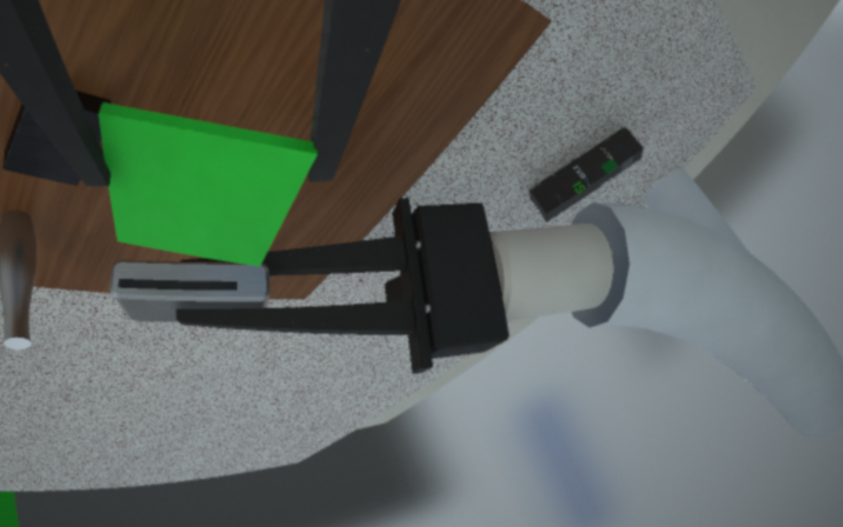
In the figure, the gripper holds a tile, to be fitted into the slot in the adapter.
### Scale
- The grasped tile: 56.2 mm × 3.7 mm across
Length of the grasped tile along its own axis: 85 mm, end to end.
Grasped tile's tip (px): [189, 250]
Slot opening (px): [177, 285]
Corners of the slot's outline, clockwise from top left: [118, 278], [237, 281], [237, 290], [117, 287]
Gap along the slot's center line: 49.8 mm
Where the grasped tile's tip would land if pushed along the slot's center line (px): [196, 287]

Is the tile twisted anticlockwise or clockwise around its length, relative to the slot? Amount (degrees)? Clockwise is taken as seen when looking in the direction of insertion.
7 degrees clockwise

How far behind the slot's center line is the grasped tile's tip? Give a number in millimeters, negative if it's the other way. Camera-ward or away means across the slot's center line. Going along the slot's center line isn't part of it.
-3.6

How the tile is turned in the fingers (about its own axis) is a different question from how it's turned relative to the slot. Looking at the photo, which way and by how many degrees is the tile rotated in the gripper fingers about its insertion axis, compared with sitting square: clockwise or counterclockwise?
clockwise, 7°

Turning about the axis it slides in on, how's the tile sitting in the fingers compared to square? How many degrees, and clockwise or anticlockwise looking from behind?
7 degrees clockwise

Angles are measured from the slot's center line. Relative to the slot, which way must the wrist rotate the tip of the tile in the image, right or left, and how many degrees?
Right, 7 degrees
